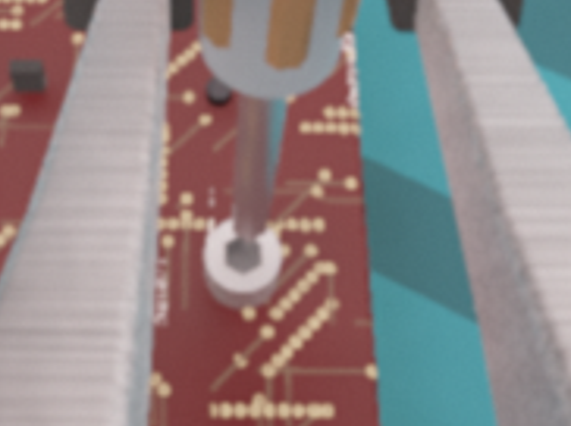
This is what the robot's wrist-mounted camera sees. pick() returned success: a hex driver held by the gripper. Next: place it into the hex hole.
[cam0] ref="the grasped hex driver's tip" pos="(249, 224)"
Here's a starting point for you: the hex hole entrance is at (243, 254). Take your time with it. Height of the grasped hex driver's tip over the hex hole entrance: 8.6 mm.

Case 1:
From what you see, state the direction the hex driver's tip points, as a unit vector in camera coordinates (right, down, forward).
[-0.02, 0.60, 0.80]
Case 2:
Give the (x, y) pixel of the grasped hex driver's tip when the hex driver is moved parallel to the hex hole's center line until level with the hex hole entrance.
(247, 247)
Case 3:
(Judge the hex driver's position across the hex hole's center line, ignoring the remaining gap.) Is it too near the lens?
No
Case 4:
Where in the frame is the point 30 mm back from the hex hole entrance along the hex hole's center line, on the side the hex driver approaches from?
(248, 164)
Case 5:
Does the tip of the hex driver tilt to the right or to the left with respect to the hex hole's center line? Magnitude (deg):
1 degree left
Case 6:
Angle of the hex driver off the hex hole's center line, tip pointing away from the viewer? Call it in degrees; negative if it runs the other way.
-1
